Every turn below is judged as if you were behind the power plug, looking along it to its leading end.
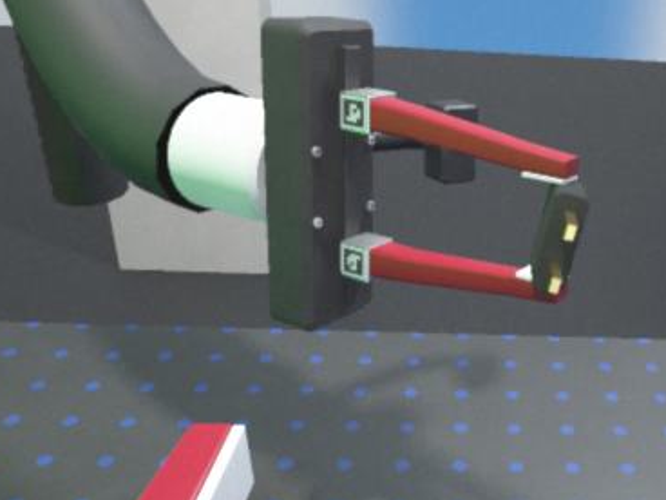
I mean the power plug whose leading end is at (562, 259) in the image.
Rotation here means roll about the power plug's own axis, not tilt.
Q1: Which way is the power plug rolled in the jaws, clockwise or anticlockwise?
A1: Anticlockwise
